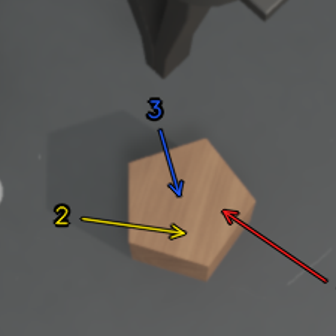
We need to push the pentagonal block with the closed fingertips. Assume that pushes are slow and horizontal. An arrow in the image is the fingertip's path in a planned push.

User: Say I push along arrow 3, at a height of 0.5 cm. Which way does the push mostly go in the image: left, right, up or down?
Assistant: down

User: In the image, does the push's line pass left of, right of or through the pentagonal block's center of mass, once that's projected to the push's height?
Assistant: Through it

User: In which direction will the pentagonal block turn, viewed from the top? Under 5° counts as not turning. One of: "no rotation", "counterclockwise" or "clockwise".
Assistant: no rotation
